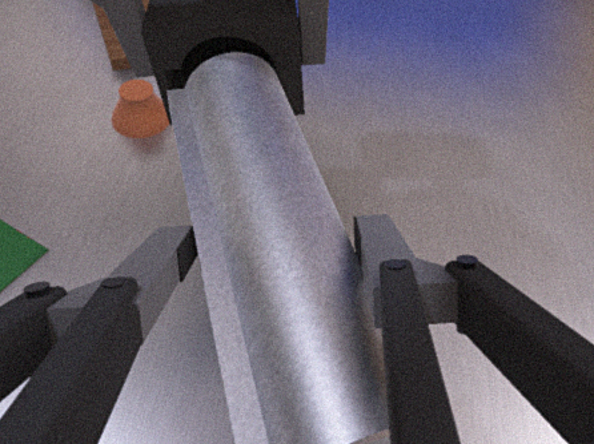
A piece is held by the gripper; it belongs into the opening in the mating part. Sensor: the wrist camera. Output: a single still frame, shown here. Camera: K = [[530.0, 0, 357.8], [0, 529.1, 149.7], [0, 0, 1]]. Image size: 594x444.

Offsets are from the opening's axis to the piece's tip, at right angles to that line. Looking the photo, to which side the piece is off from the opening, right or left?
Right
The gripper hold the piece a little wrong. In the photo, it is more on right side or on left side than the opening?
Right side
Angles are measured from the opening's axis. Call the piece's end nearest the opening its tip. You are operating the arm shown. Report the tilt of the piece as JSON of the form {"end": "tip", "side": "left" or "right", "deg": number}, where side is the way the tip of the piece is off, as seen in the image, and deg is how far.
{"end": "tip", "side": "left", "deg": 12}
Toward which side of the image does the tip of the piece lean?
Left
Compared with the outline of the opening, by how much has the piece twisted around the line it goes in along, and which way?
Clockwise, 6°.
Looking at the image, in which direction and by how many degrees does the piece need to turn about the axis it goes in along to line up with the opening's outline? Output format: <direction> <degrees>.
counterclockwise 6
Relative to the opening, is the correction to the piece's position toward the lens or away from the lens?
Away from the lens
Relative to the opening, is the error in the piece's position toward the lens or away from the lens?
Toward the lens
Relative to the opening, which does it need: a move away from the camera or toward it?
away
